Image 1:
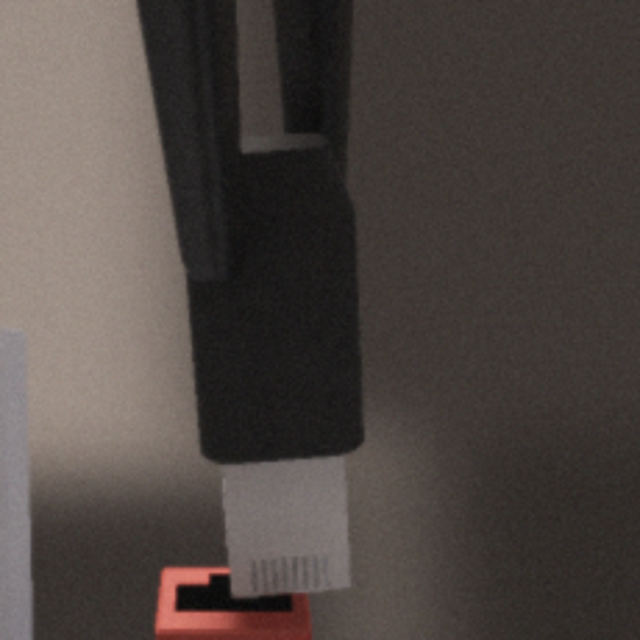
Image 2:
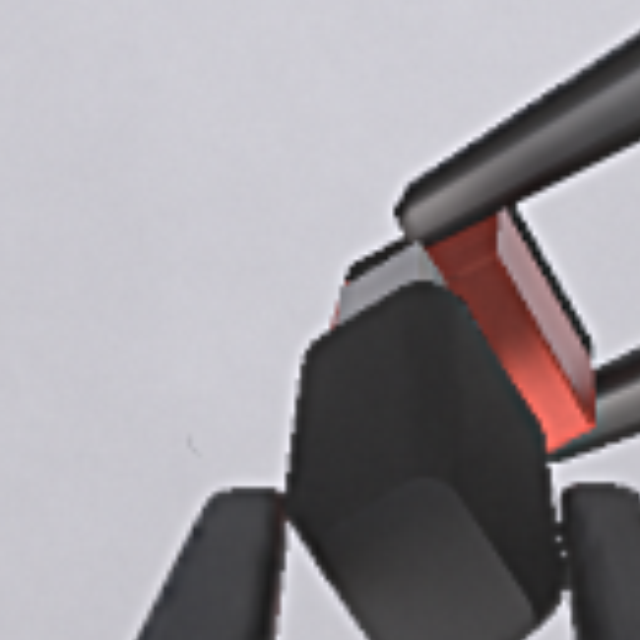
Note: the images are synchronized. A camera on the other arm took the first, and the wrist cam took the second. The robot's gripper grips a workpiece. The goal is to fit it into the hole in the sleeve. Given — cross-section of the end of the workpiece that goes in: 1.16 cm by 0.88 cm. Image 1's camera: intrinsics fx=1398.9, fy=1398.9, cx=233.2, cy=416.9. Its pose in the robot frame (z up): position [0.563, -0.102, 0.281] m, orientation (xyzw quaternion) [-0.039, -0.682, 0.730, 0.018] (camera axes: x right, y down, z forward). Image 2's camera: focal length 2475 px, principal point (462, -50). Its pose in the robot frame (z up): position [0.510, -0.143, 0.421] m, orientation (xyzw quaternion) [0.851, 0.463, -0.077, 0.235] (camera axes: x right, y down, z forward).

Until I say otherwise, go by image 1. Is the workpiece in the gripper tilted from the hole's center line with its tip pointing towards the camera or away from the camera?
away

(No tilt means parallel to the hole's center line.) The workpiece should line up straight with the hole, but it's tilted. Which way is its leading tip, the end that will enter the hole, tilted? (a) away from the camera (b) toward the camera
a

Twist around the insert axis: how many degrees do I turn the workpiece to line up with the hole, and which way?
2.9°, clockwise

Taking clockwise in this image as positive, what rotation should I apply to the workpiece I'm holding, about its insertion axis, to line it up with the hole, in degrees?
+2.9°

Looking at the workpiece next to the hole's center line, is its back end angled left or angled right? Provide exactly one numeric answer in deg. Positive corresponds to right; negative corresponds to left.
-3.9

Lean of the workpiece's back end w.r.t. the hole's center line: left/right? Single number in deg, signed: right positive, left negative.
-3.9

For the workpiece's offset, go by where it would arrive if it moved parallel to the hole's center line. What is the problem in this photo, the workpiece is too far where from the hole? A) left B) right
B

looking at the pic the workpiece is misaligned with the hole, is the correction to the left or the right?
to the left
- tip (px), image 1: (288, 579)
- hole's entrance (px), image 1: (233, 597)
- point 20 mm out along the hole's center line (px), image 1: (233, 408)
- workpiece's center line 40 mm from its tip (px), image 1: (264, 181)
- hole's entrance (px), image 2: (460, 386)
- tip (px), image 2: (423, 329)
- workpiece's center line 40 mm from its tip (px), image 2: (425, 561)
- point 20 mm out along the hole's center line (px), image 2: (448, 479)
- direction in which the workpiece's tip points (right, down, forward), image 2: [-0.02, -0.17, 0.98]
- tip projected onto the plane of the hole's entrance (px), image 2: (424, 321)
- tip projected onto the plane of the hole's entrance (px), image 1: (288, 597)

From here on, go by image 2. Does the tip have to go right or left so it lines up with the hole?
right

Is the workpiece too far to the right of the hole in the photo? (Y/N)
N
